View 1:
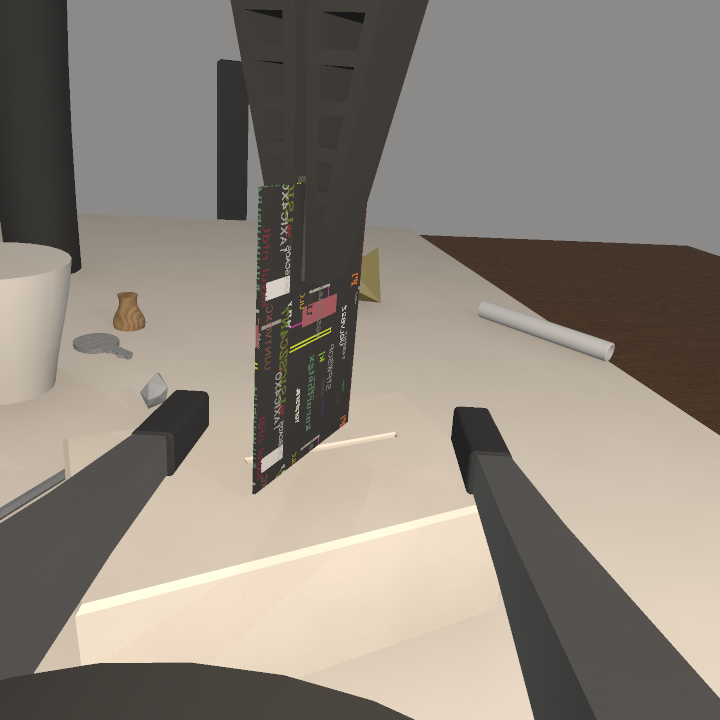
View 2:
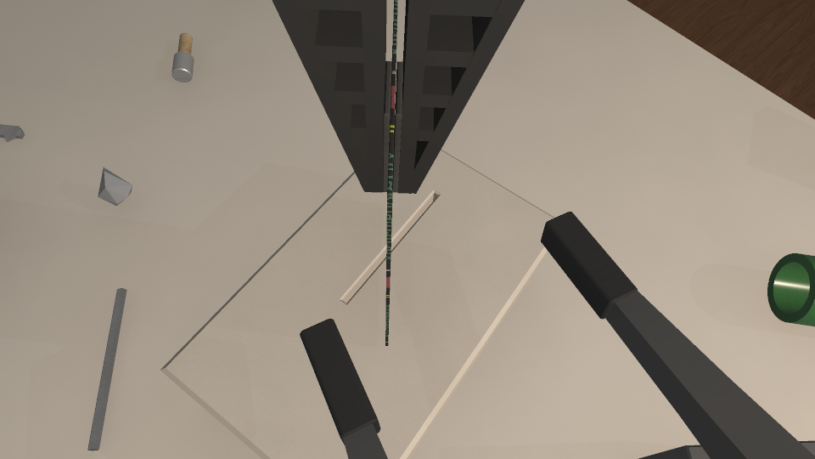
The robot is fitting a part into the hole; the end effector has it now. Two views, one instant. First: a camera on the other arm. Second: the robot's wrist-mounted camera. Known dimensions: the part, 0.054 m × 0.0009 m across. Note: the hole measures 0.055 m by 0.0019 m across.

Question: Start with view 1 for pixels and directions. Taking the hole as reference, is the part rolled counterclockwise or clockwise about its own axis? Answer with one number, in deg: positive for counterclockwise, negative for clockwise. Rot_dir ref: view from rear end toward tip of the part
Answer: +35
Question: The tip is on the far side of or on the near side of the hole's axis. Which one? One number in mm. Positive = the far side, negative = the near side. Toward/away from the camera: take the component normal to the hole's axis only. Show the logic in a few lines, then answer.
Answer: View 1: tip at x=305, y=454, hole at x=326, y=446
View 2: tip at x=389, y=269, hole at x=393, y=243
Let g be the gap along the axis, d the offset away from view 1's camera, and s the offset to the right in view 1
s ≈ -6.7 mm
In view 1 it looks -3.0 mm out along the axis: 0.85 g + 0.53 d + 0.01 s = -3.0
In view 2 it looks -0.8 mm across the axis (right is positive): -0.53 d + 0.85 s = -0.8
Solving: g = 2.3 mm, d = -9.2 mm
So: -9.2
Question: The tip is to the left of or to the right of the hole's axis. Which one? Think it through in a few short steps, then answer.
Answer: Tip at x=305, y=454, hole at x=326, y=446
Gap along the axis ≈ 2.3 mm
Pushed straight in, it lands at x=305, y=460
Its miss has a component of 20.3 px left
Scale that way ≈ 3.01 px/mm
Offset = 20.3 / 3.01 = 6.7 mm
So: Left
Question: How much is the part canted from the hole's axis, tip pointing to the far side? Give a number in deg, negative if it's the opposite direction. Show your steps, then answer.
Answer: If it were straight, the part would be seen about 57° from end-on
It's seen about 58° from end-on
Its rear end leans 58 - 57 = 1° to the far side, so its tip points to the near side
So: -1
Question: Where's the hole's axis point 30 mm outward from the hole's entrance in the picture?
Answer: x=332, y=366
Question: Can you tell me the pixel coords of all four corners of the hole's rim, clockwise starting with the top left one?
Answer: x=247, y=458, x=394, y=433, x=396, y=435, x=249, y=461
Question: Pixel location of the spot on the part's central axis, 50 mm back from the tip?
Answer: x=314, y=307
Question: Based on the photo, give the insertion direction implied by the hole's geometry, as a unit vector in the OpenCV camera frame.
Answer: [-0.09, 0.92, 0.39]
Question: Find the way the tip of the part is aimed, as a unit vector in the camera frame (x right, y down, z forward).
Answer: [-0.09, 0.92, 0.38]
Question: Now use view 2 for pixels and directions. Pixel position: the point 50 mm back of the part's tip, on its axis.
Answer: x=391, y=186
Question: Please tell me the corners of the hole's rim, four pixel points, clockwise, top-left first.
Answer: x=433, y=192, x=437, y=194, x=347, y=301, x=342, y=298
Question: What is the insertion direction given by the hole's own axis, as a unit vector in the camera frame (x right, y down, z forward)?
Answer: [-0.05, 0.49, 0.87]
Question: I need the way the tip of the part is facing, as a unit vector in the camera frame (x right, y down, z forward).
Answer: [-0.04, 0.49, 0.87]
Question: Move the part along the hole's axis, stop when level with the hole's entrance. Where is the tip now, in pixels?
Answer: x=389, y=272
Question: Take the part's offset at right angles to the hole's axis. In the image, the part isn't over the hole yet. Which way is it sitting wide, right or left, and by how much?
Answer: Left, 0.9 mm
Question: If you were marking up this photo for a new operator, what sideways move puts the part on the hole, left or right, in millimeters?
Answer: Right, 0.9 mm
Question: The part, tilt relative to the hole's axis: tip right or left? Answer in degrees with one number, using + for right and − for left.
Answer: +1
